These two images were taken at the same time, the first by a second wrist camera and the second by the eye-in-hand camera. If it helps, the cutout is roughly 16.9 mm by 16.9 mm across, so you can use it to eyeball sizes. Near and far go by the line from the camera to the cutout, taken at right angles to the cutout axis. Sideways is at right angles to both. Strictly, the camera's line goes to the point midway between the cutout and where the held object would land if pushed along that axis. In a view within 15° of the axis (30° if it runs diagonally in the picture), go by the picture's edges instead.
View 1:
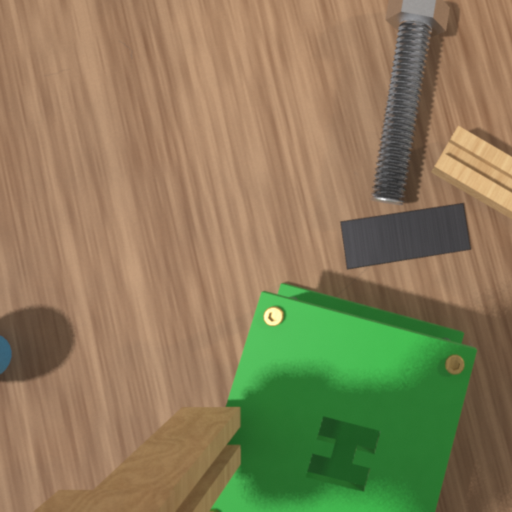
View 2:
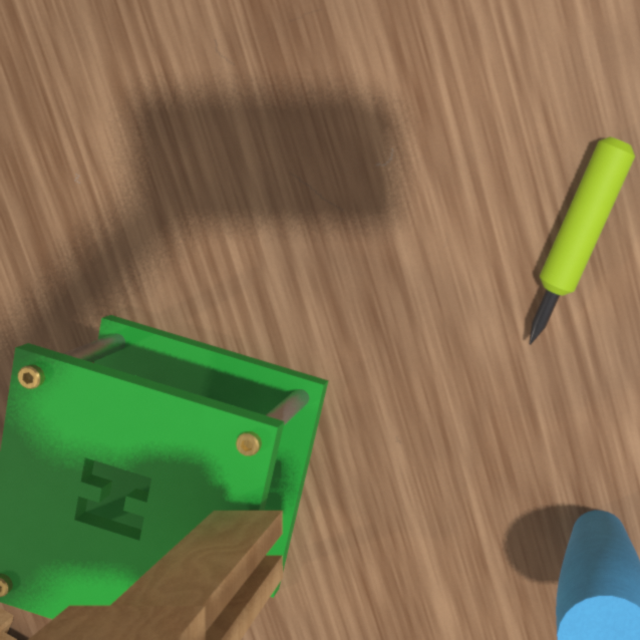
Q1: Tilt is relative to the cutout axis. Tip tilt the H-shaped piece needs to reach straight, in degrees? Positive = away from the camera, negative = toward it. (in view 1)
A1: +9°

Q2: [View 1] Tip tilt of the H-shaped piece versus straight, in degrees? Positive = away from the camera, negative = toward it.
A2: -9°

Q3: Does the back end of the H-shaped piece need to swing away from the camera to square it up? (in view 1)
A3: No

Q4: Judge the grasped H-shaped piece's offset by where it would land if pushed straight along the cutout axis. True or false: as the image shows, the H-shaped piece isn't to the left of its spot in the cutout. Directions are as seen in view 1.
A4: False

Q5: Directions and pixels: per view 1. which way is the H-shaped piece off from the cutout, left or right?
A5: left

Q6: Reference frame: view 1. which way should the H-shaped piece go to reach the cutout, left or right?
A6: right

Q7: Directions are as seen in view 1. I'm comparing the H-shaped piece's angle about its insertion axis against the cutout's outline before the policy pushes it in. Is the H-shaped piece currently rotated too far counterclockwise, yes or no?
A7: Yes.

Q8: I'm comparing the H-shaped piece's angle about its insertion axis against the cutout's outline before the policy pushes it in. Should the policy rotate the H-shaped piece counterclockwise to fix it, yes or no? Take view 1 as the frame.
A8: No.
